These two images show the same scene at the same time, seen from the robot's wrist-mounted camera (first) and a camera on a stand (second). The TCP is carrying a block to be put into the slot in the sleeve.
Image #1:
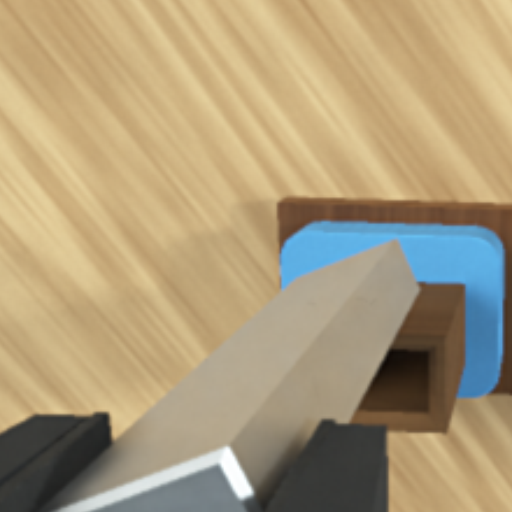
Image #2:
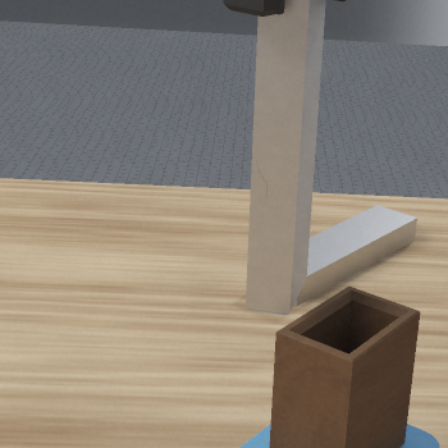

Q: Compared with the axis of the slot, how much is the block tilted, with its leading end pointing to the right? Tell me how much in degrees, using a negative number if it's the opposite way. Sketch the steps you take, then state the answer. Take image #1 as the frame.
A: Leading end at x=359, y=282
50 mm back along its center line: x=265, y=396
If it were straight, that would be at x=265, y=396
The difference has a component of 0.0 px to the right
At about 8.7 px/mm, that's 0.0 / 8.7 = 0.0 mm
Its rear end leans asin(0.0 / 50) = 0° that way
Final answer: 0
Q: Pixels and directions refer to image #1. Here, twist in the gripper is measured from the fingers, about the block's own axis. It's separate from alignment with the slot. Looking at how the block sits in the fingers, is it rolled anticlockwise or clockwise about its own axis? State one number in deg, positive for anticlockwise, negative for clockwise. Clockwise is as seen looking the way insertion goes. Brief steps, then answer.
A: Across its leading end, its midline runs from x=349, y=261 to x=369, y=303
Square in the fingers, that would run from x=358, y=259 to x=359, y=304
So it's rolled about 23° anticlockwise
Final answer: 23
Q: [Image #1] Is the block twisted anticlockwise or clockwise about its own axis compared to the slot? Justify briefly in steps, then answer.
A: Across its leading end, its midline runs from x=349, y=261 to x=369, y=303
Matched to the slot, that would run from x=358, y=259 to x=359, y=304
So it's rolled about 23° anticlockwise
Final answer: anticlockwise
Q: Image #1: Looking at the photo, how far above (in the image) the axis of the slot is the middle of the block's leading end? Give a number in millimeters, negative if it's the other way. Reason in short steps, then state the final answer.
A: Leading end at x=359, y=282, slot at x=368, y=383
Gap along the axis ≈ 0.2 mm
Pushed straight in, it lands at x=359, y=282
Its miss has a component of 101.5 px toward the top of the picture
Scale that way ≈ 5.43 px/mm
Offset = 101.5 / 5.43 = 18.7 mm
Final answer: 18.7
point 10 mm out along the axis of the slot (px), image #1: x=355, y=406
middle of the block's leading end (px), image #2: x=277, y=294
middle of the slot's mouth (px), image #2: x=350, y=320
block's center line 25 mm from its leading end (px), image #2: x=283, y=189
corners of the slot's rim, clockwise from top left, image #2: x=298, y=329, x=353, y=294, x=399, y=311, x=347, y=349
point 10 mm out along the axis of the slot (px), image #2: x=354, y=278
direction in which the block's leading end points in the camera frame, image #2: [-0.07, 0.92, 0.38]
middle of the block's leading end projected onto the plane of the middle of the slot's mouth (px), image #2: x=277, y=295
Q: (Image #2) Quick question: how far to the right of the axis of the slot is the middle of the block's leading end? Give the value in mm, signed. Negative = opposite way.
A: -16.4
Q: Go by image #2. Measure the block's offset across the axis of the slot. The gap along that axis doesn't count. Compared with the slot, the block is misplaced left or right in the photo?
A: Left
